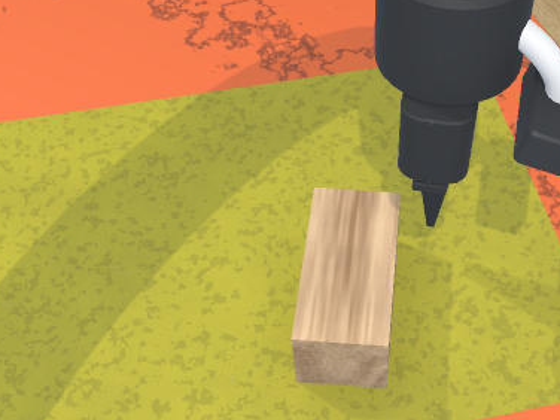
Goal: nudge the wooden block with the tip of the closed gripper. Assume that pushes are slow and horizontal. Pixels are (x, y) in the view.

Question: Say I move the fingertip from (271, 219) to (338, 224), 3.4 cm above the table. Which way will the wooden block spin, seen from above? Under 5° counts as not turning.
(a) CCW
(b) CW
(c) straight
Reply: b

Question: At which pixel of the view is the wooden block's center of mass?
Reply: (349, 285)
